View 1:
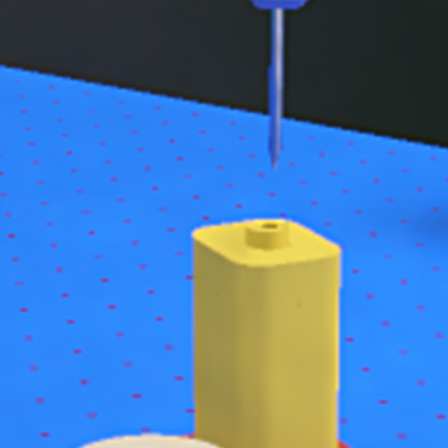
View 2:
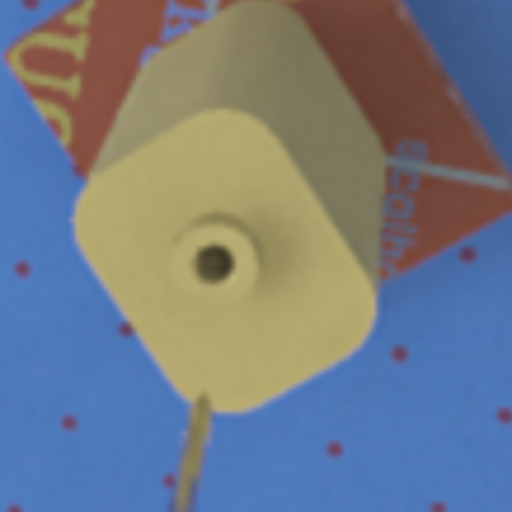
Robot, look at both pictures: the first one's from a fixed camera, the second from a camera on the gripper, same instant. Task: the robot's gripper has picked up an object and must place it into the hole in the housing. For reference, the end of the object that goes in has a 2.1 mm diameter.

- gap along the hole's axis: 8 mm
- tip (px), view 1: (274, 169)
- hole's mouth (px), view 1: (267, 225)
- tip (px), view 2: (205, 393)
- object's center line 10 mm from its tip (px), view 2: (192, 454)
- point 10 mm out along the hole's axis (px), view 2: (203, 307)

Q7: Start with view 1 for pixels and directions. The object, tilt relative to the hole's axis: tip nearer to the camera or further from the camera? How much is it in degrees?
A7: 6 degrees nearer

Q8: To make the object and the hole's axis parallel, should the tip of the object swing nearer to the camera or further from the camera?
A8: further
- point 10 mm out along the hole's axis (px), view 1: (268, 167)

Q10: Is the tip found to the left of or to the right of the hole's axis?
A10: right

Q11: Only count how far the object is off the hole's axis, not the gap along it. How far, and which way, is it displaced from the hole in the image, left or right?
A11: 1 mm right
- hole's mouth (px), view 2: (214, 265)
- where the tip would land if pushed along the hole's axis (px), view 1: (274, 211)
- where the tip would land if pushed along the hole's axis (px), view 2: (213, 359)

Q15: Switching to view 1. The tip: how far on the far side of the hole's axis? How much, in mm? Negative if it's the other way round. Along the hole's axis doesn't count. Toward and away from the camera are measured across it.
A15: 9

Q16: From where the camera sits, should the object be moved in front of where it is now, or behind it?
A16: in front
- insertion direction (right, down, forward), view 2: [0.20, -0.39, 0.90]
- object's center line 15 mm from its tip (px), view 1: (276, 81)

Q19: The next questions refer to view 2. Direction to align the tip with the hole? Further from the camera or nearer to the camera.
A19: nearer

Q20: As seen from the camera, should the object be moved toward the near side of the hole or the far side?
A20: near
